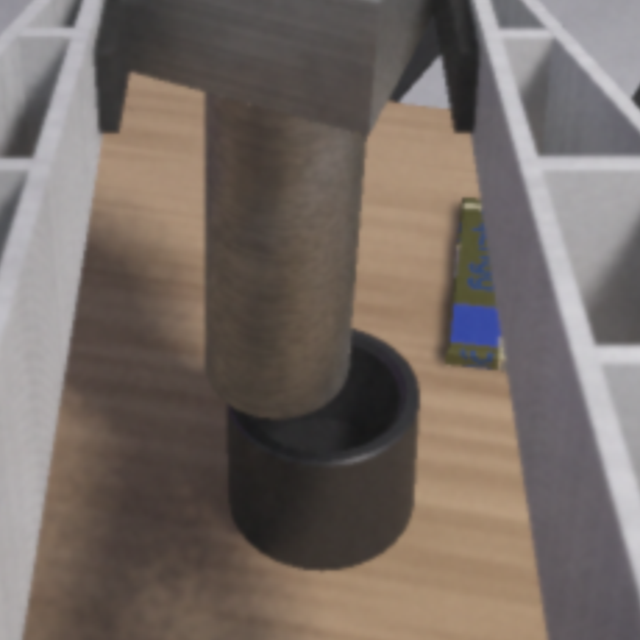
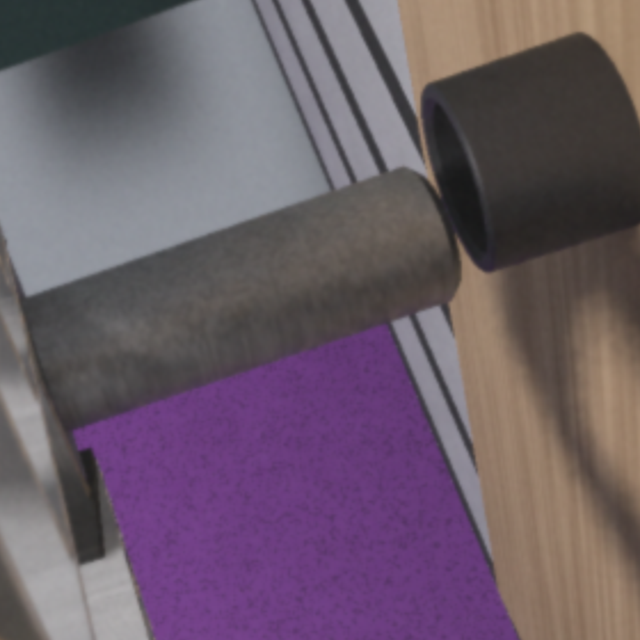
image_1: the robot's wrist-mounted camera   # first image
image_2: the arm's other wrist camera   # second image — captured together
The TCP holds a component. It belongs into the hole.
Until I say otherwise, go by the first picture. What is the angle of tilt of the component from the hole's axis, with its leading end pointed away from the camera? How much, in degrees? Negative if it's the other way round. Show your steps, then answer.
If it were straight, the component would be seen about 47° from end-on
It's seen about 41° from end-on
Its back end leans 47 - 41 = 6° nearer to the camera, so its leading end points further from the camera
Final answer: 6
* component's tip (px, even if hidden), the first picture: [276, 367]
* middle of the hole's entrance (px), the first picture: [323, 389]
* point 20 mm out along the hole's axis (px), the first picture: [325, 278]
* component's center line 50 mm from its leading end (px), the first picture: [288, 87]
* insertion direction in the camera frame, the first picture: [-0.02, 0.89, 0.46]
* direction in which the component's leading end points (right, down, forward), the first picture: [-0.05, 0.84, 0.54]
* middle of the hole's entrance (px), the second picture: [454, 179]
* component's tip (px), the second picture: [435, 230]
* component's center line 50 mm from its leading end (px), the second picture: [100, 346]
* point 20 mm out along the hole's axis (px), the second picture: [314, 226]
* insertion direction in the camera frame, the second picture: [0.94, -0.31, -0.14]
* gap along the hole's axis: 4.0 mm
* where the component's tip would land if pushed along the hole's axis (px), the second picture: [463, 221]
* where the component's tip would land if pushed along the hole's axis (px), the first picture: [276, 389]
